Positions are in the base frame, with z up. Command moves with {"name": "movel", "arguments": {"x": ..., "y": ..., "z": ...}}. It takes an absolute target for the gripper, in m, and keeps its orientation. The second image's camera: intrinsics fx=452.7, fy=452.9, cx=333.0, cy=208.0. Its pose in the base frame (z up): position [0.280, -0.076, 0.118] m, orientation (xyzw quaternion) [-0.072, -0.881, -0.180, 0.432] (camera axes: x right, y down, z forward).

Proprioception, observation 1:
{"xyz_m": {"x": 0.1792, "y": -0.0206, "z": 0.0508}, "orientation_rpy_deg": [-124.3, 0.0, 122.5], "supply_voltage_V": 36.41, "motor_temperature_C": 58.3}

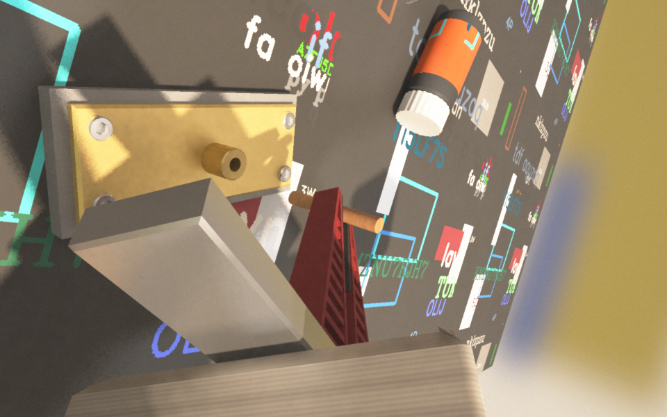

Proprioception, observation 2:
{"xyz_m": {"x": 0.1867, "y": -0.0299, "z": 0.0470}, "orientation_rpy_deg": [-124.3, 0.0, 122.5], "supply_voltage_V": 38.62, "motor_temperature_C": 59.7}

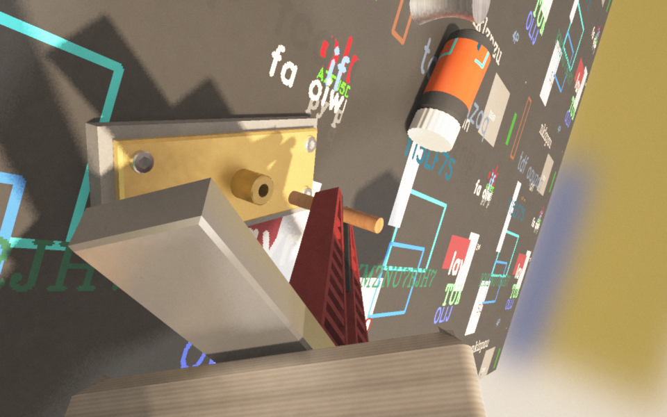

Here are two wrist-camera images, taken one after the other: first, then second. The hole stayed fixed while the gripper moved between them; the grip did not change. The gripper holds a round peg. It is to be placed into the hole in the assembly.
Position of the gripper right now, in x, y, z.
{"x": 0.1867, "y": -0.0299, "z": 0.0470}
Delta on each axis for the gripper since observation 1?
{"x": 0.0075, "y": -0.0093, "z": -0.0038}
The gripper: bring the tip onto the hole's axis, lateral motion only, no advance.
{"name": "movel", "arguments": {"x": 0.1857, "y": -0.0284, "z": 0.0470}}
